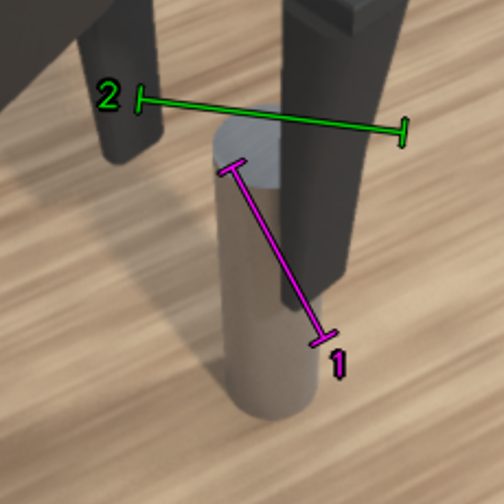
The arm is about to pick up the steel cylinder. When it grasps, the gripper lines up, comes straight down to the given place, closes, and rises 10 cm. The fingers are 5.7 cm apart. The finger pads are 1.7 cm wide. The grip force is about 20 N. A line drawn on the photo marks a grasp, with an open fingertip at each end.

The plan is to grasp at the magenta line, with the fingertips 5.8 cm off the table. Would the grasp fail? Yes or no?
No
